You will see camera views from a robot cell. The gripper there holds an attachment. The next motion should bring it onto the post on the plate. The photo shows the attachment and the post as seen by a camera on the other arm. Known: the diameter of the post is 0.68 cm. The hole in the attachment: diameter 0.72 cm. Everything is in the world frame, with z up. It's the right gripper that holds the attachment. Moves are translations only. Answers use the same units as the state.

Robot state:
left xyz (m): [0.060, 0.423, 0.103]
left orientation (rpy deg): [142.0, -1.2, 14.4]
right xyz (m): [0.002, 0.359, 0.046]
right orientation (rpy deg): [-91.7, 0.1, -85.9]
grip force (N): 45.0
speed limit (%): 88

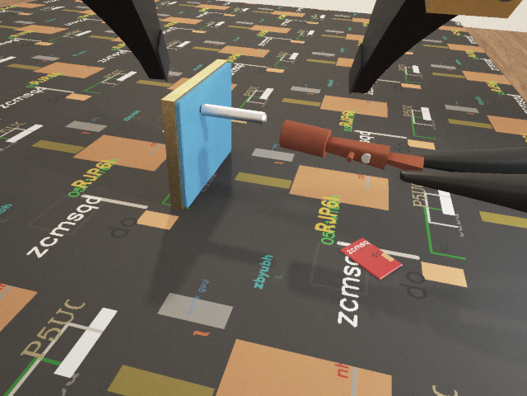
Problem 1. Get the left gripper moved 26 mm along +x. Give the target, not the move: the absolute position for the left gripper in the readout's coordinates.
[0.086, 0.423, 0.103]
